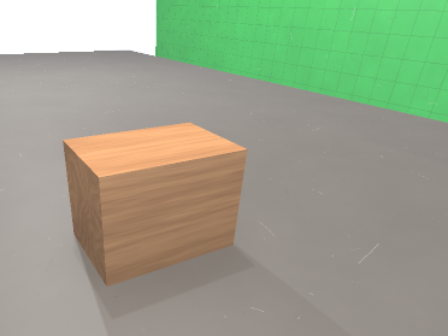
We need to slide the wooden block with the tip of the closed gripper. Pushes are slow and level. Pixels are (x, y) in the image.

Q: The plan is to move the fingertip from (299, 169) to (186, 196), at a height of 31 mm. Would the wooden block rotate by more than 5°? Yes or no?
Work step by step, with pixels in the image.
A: In the image, it goes mostly left.
The center of mass is at (153, 195). Projected to the push's height, it's at (153, 186).
The push's line passes below the center of mass.
Pushing left, below the center of mass, turns it clockwise.
Answer: Yes
